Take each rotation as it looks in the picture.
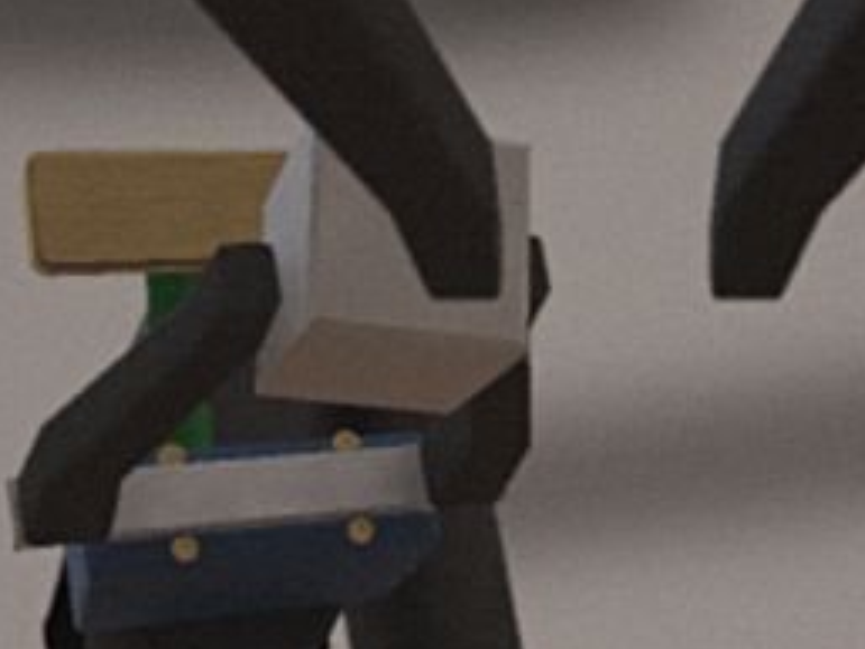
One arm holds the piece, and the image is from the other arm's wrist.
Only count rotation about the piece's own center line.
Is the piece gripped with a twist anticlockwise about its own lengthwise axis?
no
